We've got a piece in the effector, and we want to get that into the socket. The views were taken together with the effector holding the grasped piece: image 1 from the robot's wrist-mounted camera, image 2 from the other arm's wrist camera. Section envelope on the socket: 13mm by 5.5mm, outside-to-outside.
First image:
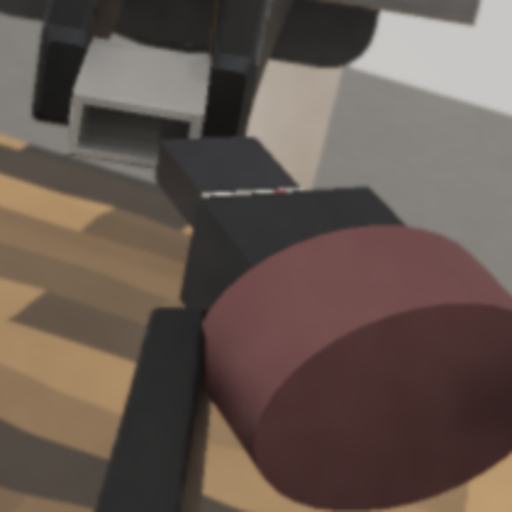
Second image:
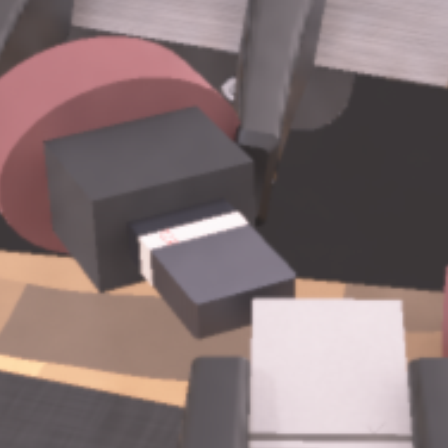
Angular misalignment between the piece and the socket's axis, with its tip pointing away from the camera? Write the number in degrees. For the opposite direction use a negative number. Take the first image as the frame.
-7
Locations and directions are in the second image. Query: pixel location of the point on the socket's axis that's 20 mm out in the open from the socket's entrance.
(323, 215)
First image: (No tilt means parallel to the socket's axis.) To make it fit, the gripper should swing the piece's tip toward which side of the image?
Right
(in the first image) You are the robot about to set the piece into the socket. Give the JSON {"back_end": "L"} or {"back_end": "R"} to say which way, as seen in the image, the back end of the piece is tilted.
{"back_end": "R"}
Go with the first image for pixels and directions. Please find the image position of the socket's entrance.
(134, 134)
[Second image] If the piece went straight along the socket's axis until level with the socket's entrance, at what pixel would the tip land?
(246, 326)
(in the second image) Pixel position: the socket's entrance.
(326, 326)
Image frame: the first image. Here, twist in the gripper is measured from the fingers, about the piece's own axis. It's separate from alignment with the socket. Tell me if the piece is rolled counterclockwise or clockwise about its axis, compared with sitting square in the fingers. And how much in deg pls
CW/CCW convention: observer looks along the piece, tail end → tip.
Clockwise, 12 deg
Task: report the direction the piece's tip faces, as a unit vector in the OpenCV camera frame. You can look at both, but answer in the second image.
[0.41, 0.49, -0.77]
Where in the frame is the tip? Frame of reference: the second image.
(247, 308)
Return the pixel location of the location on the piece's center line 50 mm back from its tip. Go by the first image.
(410, 407)
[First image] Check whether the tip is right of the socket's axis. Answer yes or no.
Yes
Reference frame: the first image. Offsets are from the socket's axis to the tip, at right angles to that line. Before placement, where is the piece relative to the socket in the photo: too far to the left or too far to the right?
It's too far to the right.
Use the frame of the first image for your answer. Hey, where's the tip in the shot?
(203, 155)
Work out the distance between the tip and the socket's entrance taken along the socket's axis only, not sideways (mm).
3 mm
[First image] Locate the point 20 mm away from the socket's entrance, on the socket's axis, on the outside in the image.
(119, 195)
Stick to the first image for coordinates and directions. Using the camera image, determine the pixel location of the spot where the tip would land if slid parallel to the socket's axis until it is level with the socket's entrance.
(204, 146)
